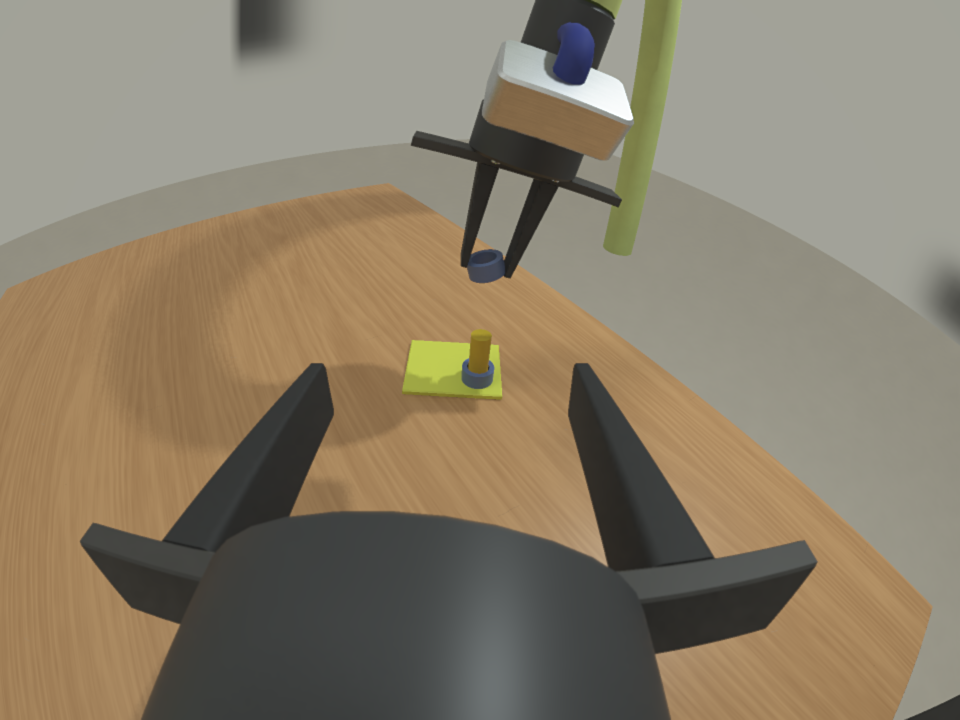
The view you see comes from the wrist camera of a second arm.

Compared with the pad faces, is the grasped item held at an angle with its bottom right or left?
right

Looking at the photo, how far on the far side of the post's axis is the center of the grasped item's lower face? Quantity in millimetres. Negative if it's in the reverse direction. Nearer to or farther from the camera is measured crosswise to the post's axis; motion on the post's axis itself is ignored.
1.1

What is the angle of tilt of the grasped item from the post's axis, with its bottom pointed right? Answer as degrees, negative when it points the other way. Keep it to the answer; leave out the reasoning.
15

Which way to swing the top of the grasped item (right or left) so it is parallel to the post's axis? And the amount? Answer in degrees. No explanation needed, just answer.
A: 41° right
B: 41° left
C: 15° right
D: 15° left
C

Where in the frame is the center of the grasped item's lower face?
[487, 274]

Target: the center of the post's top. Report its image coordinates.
[481, 335]

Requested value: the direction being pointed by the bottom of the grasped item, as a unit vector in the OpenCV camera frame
[0.19, 0.76, 0.62]

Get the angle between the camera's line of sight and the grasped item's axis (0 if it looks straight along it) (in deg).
62

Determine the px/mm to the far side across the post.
0.8

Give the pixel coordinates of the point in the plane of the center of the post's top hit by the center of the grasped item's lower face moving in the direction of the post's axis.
[481, 334]

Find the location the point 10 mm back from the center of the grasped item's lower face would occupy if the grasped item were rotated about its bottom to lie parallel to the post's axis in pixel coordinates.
[488, 260]
